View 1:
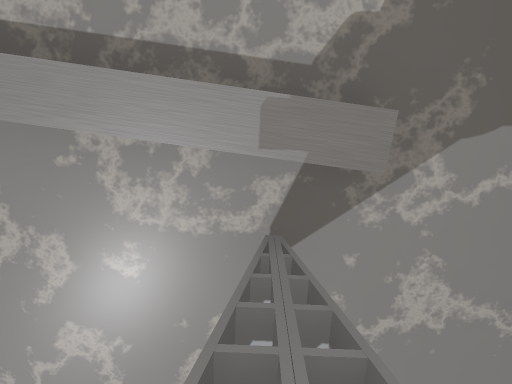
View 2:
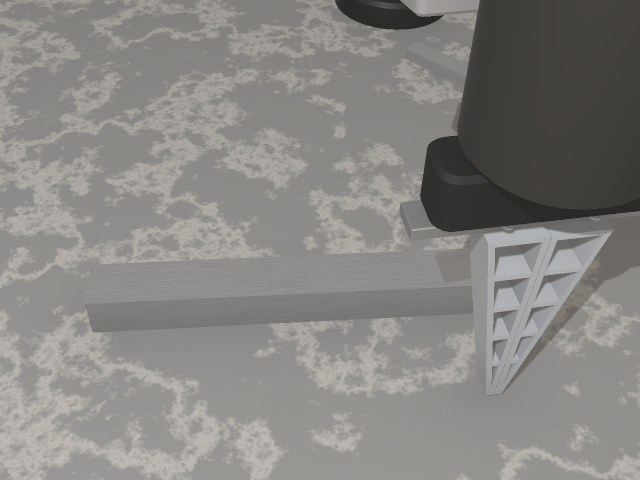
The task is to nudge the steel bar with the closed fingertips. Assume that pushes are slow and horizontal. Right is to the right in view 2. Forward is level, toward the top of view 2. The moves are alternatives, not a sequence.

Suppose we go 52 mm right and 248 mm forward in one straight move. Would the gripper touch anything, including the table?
Yes.

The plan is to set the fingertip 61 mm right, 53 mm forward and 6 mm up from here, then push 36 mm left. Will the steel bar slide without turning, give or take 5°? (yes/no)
yes

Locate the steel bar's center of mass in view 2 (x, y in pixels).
[320, 287]

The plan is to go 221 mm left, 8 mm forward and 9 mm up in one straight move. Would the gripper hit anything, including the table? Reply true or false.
false

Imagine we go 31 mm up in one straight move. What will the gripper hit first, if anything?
Nothing

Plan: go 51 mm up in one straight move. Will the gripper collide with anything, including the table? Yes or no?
No
